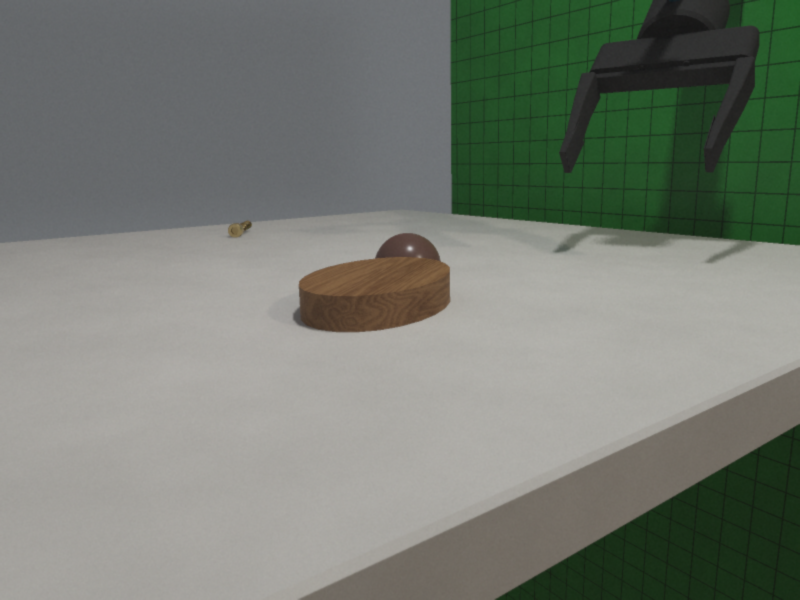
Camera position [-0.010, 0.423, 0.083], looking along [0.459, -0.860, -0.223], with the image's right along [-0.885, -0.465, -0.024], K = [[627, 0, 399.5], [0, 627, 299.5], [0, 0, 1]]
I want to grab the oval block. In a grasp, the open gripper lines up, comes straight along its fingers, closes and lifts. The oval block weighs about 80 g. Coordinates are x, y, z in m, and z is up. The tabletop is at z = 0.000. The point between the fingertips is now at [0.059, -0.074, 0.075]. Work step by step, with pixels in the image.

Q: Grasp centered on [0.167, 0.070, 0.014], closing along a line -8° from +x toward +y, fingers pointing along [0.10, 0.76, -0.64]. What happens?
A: Open fingertips: [355, 260] and [482, 273]
Their height above the table: 0.014 m
Way in: clear.
The fingers overlap it by 0.010 m from their tips.
They meet a corner or a slope.
That's too steep for friction to hold.
Answer: It slips out of the fingers as they lift.
